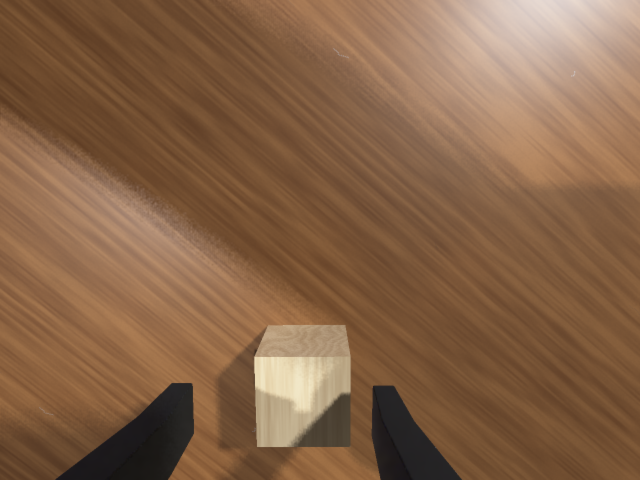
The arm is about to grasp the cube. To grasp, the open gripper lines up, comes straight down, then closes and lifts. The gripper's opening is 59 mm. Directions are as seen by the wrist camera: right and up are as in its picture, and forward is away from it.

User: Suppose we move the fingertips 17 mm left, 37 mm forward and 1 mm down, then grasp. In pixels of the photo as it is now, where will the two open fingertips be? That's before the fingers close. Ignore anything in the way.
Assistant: (181, 373) and (319, 375)

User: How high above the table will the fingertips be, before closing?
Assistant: 13 mm

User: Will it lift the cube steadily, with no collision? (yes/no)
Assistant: no
